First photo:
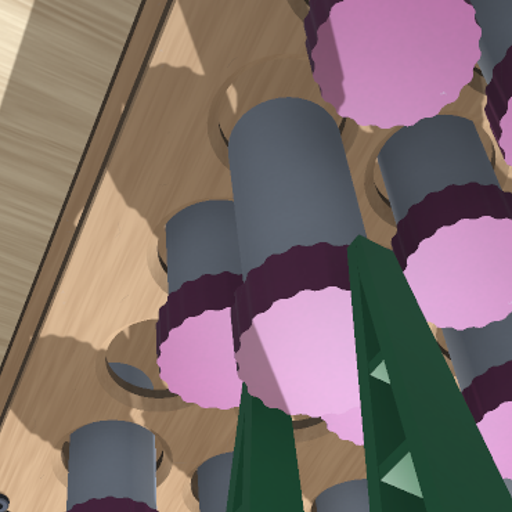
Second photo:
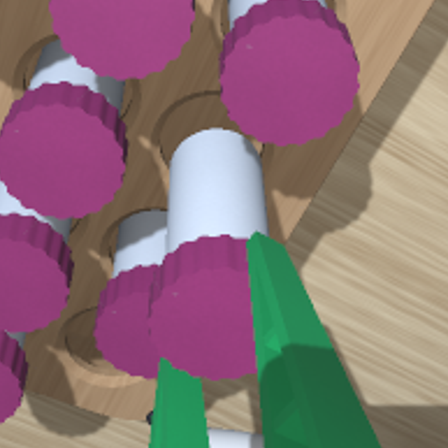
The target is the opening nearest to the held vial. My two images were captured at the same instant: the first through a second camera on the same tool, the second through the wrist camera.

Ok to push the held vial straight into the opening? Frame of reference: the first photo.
Yes. It's lined up and straight, so slide it straight in.
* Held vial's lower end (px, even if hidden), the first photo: [284, 143]
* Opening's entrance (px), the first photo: [284, 123]
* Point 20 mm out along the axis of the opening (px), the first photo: [296, 190]
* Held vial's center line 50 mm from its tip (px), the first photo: [322, 348]
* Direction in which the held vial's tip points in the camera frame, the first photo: [-0.08, -0.67, 0.74]
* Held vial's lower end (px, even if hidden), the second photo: [215, 168]
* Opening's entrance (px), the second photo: [211, 148]
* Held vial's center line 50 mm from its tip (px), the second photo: [219, 321]
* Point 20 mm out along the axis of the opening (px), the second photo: [212, 198]
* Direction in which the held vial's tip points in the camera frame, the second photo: [0.03, -0.62, 0.79]
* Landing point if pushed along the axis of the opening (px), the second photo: [215, 151]
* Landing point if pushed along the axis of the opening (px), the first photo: [279, 120]
